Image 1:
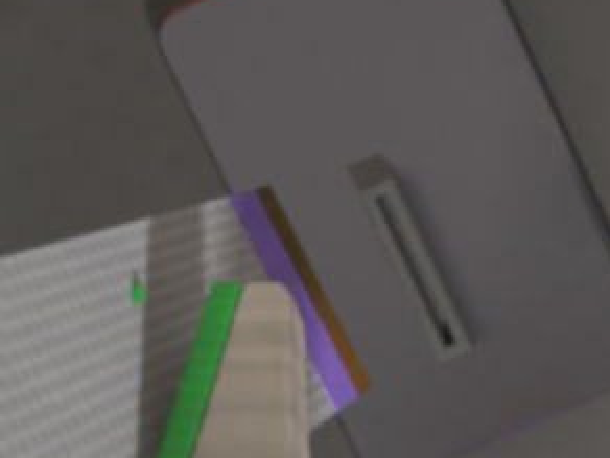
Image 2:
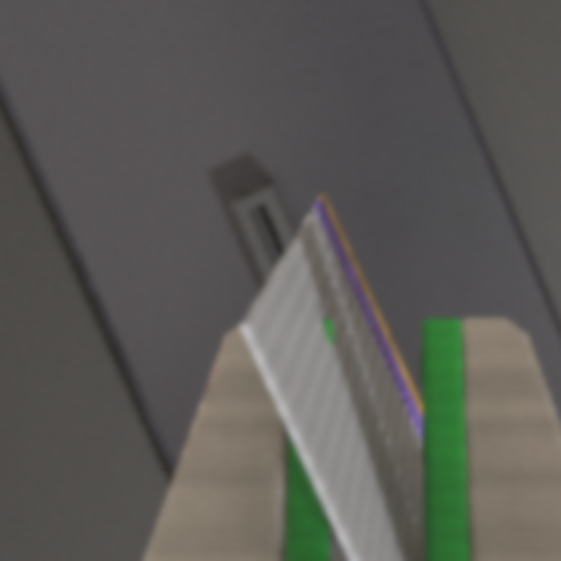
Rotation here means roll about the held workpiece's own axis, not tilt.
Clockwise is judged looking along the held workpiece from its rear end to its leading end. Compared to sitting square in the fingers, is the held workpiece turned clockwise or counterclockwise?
counterclockwise
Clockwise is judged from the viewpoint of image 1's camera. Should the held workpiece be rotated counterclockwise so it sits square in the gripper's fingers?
no
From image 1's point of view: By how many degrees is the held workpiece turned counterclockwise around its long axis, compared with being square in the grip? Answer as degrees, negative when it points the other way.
24.5
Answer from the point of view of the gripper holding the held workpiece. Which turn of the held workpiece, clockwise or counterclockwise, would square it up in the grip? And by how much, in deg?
clockwise, 24.5°
